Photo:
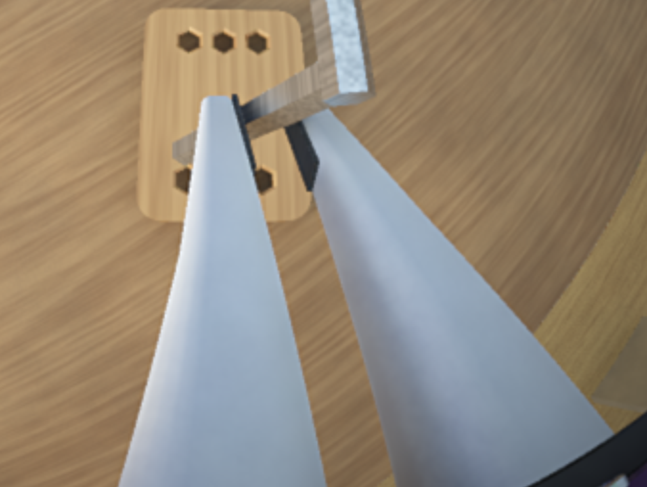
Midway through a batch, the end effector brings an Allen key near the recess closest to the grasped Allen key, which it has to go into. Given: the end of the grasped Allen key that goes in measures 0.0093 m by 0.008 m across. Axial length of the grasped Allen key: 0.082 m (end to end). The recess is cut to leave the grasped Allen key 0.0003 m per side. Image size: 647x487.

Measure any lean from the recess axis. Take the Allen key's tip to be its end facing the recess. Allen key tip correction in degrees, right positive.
19

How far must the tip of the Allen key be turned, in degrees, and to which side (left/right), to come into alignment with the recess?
19 degrees, right

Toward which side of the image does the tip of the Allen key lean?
Left

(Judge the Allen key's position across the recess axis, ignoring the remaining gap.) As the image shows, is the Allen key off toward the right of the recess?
No

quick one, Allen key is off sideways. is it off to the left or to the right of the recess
to the left

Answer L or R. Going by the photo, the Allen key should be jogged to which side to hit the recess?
R

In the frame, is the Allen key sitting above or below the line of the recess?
Above

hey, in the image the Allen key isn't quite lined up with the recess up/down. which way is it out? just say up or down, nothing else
up

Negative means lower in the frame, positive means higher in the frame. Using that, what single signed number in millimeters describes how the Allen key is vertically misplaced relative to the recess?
+4.1 mm
